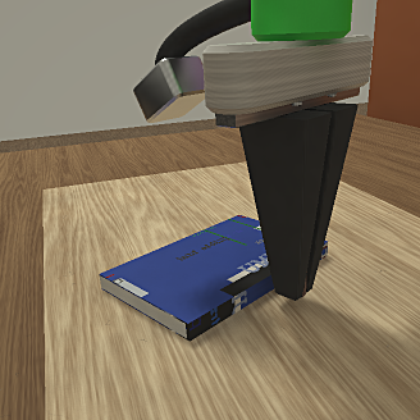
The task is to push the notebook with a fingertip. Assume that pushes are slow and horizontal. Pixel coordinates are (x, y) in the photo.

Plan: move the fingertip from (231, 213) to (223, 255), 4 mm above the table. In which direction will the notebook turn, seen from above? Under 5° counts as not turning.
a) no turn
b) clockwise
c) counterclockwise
b
